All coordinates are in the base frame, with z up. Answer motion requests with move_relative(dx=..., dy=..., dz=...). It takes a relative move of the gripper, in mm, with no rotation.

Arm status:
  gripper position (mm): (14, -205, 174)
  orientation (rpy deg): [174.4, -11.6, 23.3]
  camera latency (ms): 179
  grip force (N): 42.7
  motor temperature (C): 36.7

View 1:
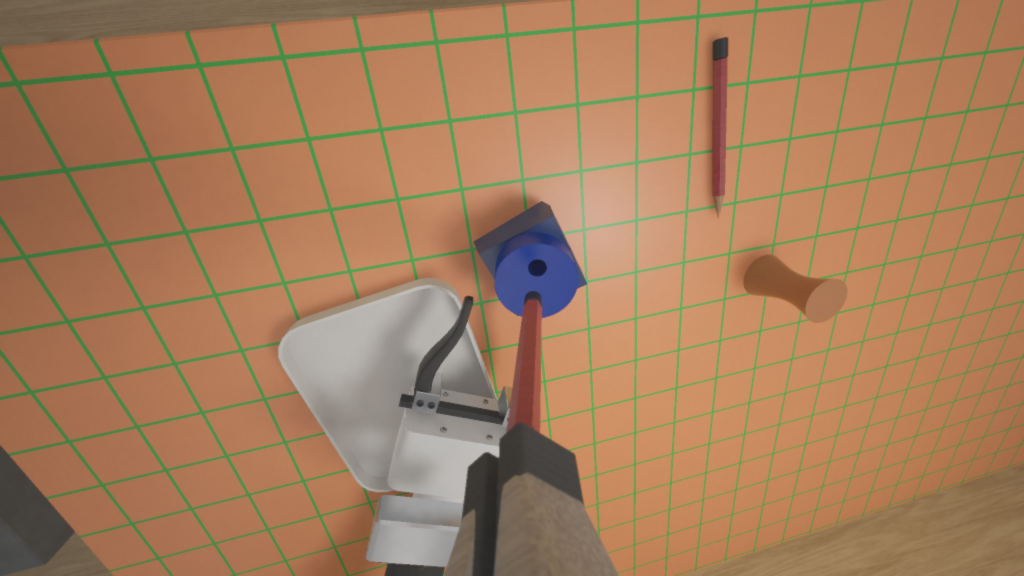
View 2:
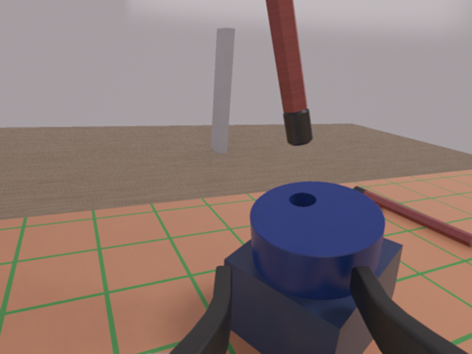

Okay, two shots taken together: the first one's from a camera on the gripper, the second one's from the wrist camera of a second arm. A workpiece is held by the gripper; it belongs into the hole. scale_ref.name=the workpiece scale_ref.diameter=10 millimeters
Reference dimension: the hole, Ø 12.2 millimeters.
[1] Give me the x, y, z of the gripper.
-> (14, -205, 174)
